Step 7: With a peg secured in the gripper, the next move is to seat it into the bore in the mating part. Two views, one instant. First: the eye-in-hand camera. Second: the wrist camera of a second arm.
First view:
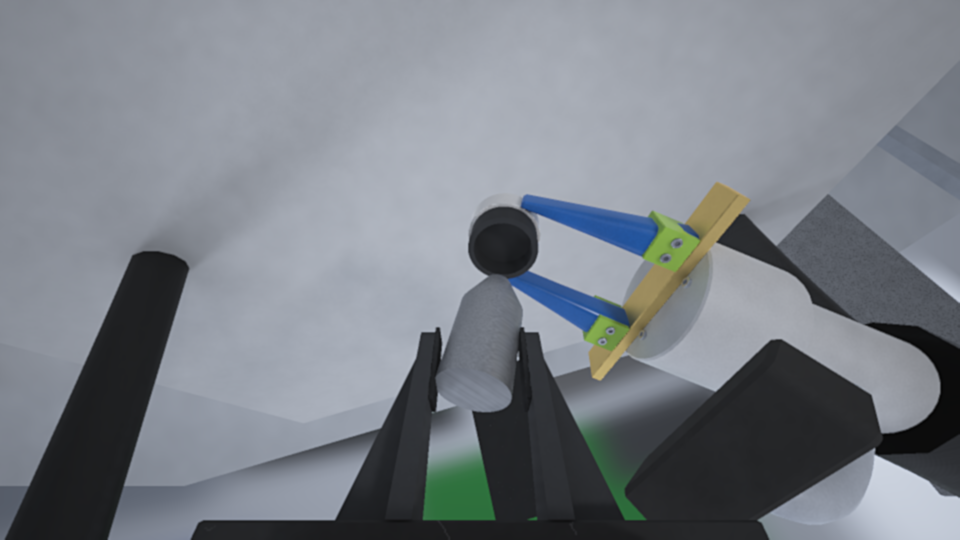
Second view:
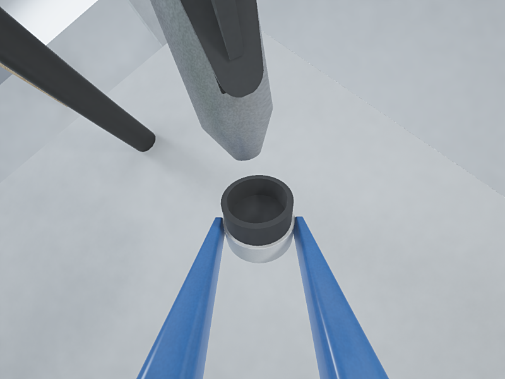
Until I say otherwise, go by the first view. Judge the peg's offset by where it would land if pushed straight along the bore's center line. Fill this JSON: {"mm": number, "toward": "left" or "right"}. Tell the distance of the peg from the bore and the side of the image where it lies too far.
{"mm": 1, "toward": "left"}
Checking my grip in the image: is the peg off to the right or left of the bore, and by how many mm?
Left, 1 mm
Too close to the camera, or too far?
Too far.
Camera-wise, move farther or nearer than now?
Nearer
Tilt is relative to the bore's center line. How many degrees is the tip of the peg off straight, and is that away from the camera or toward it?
8°, toward the camera
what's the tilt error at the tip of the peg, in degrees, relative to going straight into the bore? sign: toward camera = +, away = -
+8°
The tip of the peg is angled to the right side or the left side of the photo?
It is angled to the right side.
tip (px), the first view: x=497, y=284
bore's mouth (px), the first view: x=502, y=250
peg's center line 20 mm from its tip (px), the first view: x=488, y=321
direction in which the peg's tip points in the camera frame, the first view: [0.20, -0.64, 0.74]
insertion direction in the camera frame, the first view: [0.10, -0.54, 0.83]
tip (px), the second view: x=246, y=152
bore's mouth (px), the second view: x=256, y=198
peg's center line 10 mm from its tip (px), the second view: x=239, y=127
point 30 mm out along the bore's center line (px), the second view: x=252, y=138
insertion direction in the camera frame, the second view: [0.07, 0.72, 0.69]
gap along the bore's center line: 24 mm
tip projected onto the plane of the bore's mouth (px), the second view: x=251, y=198
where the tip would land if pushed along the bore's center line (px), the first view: x=500, y=254
